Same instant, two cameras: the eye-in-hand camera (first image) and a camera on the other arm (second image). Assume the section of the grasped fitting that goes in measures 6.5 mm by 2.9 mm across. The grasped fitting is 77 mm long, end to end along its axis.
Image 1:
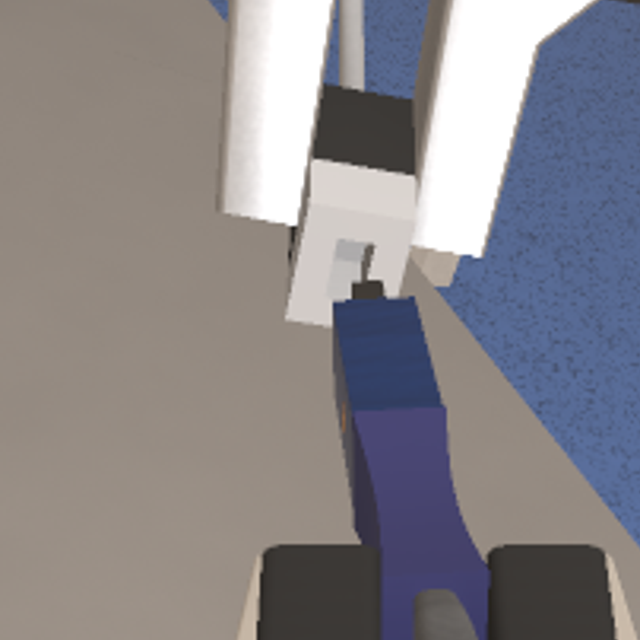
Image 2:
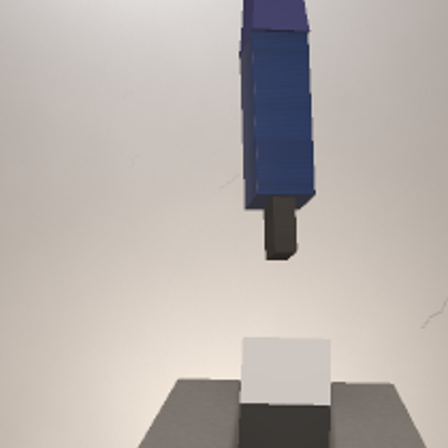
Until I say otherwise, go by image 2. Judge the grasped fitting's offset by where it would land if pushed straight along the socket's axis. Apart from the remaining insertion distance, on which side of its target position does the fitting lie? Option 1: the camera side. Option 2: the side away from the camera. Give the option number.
1
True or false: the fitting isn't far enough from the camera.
True
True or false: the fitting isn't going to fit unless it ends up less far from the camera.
False
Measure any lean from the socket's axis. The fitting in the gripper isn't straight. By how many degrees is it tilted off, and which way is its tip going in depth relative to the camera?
10.4°, tip away from the camera
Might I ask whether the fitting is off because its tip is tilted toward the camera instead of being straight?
No
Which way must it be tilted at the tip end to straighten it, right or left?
left
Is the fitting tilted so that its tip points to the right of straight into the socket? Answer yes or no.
yes
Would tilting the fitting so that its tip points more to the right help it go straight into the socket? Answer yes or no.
no
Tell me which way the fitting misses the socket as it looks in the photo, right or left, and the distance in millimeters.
Left, 1.0 millimeters
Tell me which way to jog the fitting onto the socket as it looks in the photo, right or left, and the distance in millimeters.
Right, 1.0 millimeters
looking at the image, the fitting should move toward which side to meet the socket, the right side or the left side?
the right side
